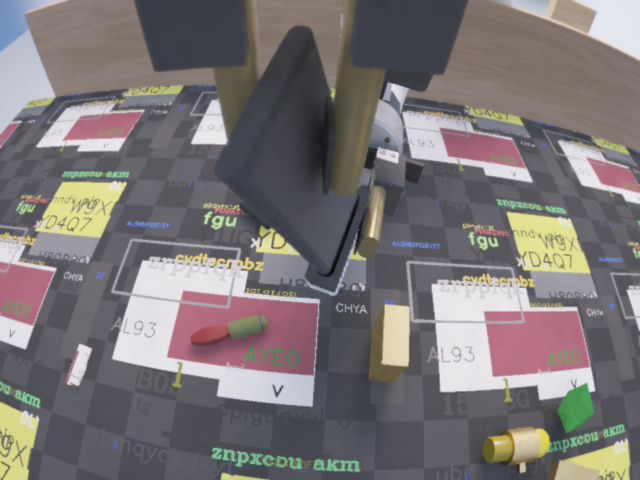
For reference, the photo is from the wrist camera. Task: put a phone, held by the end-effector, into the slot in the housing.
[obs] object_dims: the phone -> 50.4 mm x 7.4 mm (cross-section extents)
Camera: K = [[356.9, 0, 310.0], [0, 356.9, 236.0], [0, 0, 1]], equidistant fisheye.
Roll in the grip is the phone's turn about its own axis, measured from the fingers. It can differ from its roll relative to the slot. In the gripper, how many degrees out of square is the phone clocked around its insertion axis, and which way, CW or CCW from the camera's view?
22° CW

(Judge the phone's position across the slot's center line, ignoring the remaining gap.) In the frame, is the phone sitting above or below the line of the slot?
Below

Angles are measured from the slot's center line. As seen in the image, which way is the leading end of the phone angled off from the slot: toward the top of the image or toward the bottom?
bottom

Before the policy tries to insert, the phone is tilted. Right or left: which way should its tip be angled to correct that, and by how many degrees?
Left, 9 degrees

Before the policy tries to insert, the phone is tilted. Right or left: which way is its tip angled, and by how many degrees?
Right, 9 degrees
